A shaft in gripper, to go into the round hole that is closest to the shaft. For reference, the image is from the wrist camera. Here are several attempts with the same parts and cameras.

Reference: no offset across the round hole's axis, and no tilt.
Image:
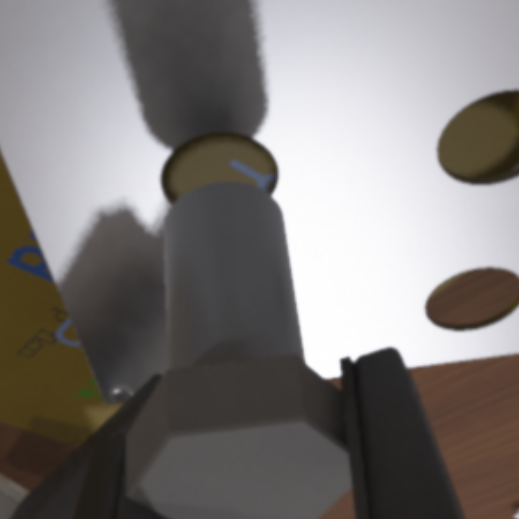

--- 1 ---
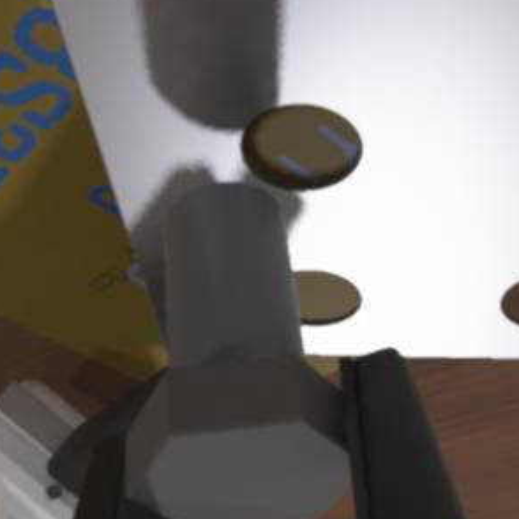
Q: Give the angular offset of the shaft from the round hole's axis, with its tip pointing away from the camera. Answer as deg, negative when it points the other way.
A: 5
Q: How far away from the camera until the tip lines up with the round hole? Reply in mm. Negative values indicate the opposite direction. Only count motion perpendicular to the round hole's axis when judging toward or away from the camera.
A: -6.3
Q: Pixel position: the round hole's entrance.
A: (301, 150)
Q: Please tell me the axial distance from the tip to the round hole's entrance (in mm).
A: 13.2

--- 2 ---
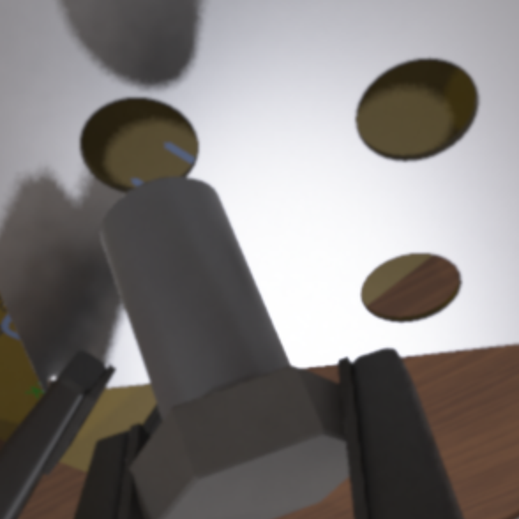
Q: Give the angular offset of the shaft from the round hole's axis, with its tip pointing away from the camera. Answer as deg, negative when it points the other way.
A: -11
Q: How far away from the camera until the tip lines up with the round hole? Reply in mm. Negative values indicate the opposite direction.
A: 0.8
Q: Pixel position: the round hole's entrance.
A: (139, 148)
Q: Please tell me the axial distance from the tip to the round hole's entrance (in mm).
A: 19.3

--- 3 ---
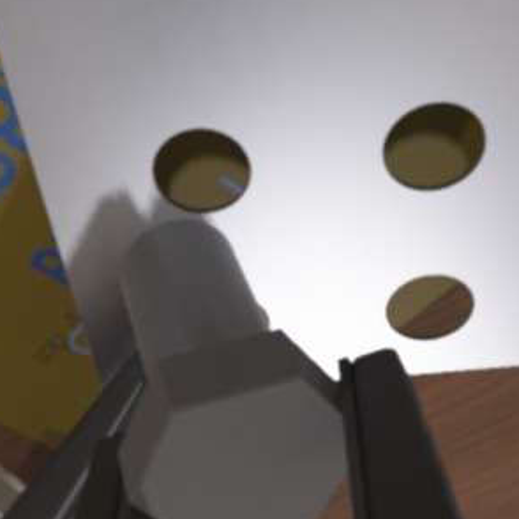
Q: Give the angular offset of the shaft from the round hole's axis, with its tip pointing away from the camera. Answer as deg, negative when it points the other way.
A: 5
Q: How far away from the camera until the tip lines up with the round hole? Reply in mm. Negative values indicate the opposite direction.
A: 5.8
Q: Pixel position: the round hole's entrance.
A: (201, 172)
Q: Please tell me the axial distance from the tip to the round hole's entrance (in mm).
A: 42.4

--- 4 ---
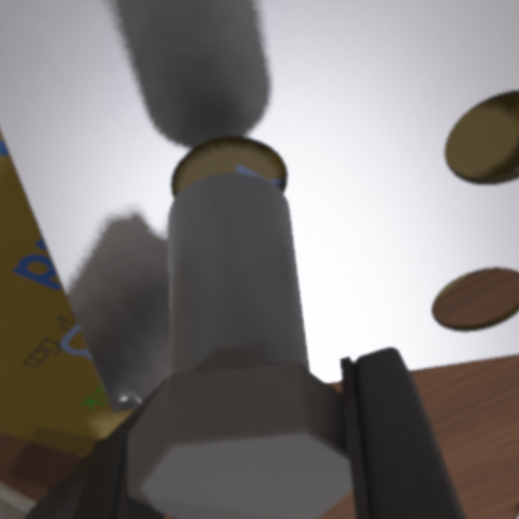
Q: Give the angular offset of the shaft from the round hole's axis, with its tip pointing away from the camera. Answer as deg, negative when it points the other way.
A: -4
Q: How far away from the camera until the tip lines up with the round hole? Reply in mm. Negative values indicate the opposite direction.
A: 3.9
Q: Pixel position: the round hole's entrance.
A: (229, 183)
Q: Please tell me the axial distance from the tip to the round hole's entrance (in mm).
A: 10.9
